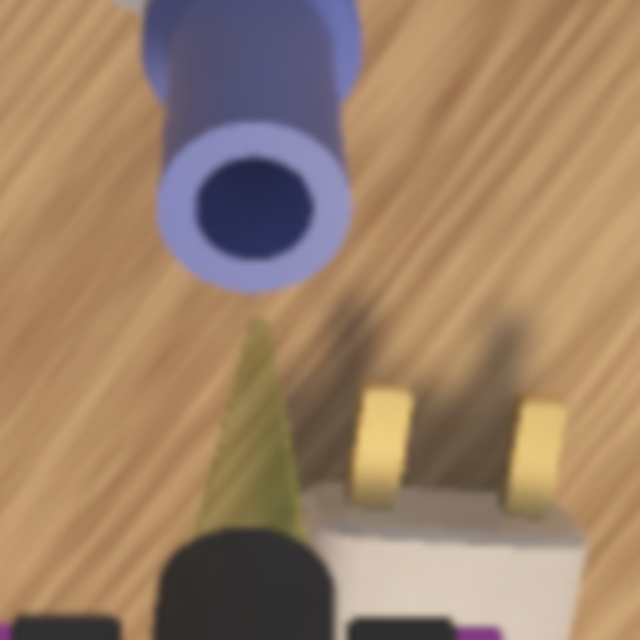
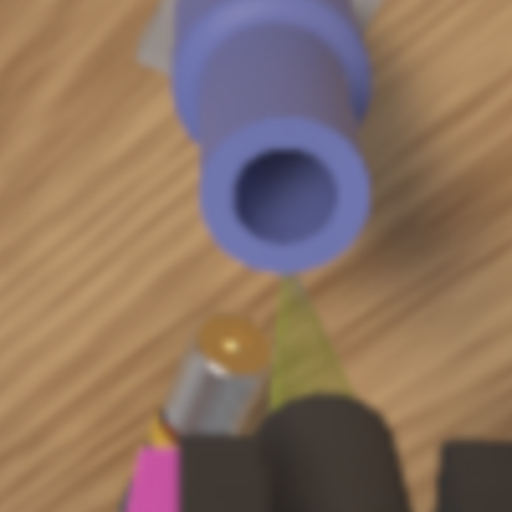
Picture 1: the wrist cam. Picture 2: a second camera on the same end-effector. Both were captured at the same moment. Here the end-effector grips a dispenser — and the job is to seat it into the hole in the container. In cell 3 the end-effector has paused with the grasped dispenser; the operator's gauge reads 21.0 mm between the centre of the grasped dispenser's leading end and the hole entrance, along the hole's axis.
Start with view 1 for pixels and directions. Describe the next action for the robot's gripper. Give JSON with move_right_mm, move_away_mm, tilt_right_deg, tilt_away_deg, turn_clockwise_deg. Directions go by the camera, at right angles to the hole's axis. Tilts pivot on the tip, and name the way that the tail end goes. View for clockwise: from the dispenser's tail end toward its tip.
{"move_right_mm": -0.3, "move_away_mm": 0.4, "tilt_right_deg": 2, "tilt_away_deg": 0, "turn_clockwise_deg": 0}
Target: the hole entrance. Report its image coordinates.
(254, 209)
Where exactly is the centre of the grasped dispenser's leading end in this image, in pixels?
(259, 326)
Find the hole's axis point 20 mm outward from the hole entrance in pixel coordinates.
(255, 324)
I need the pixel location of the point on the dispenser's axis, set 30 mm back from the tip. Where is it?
(248, 555)
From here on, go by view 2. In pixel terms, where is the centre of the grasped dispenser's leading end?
(290, 281)
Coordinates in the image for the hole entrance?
(284, 196)
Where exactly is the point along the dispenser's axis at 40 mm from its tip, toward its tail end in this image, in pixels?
(328, 494)
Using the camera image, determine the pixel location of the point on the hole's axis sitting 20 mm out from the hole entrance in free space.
(293, 273)
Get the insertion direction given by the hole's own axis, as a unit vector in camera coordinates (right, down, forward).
[0.01, -0.58, 0.82]
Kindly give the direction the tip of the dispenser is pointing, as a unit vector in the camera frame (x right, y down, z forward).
[-0.02, -0.58, 0.81]
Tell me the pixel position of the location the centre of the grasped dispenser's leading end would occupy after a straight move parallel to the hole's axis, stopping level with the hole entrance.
(281, 200)
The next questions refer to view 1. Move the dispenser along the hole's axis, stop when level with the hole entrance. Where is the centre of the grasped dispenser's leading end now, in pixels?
(257, 205)
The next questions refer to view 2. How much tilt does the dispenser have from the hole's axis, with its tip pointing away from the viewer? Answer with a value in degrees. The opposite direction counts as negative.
0
